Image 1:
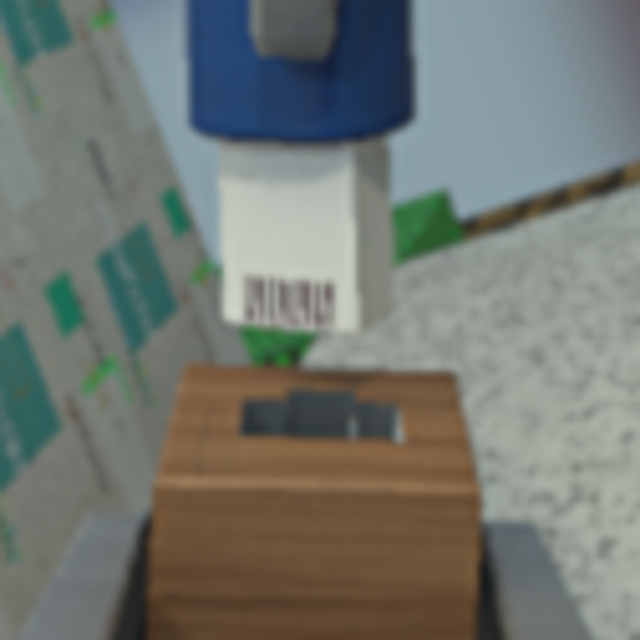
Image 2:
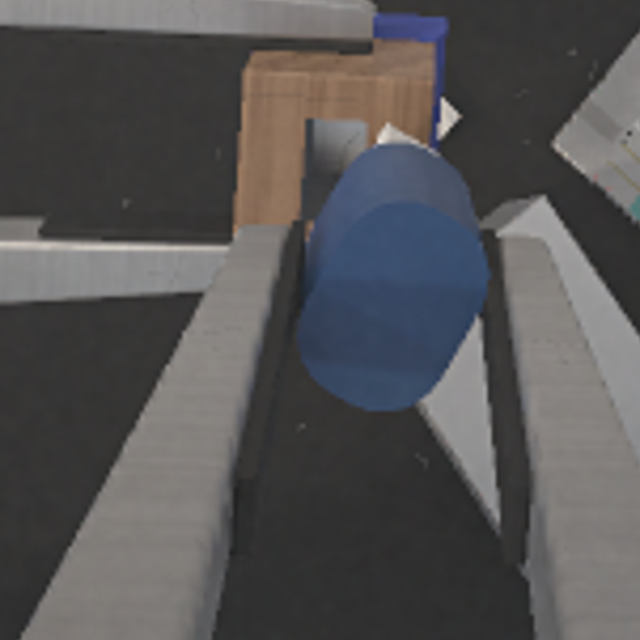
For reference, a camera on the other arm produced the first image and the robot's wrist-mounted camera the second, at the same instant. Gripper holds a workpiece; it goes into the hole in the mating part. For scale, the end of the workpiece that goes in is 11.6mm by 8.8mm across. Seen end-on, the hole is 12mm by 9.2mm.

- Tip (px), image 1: x=310, y=318
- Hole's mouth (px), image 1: x=321, y=419
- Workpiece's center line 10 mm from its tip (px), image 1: x=306, y=191
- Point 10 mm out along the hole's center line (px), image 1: x=328, y=288
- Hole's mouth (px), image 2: x=333, y=172
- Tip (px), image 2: x=384, y=184
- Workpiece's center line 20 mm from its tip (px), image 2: x=389, y=248
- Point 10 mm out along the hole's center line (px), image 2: x=326, y=207
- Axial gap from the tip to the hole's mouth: 5.6 mm
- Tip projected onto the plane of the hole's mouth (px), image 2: x=386, y=164
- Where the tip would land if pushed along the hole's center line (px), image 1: x=306, y=388
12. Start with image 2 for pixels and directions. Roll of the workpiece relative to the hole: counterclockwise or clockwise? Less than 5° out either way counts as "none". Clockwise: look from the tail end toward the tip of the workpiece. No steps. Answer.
Clockwise
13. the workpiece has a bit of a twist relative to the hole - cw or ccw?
cw
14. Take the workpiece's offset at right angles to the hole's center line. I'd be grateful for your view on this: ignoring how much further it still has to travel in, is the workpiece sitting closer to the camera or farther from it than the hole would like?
closer
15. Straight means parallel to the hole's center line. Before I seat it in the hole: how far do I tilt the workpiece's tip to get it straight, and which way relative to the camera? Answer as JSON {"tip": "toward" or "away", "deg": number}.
{"tip": "toward", "deg": 5}
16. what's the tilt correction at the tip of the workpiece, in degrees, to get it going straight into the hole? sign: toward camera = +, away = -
+5°
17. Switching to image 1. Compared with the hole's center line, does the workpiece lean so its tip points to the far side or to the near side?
Near side
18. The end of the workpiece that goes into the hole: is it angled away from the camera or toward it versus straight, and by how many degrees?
Toward the camera, 3°
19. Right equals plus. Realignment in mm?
1.2 mm
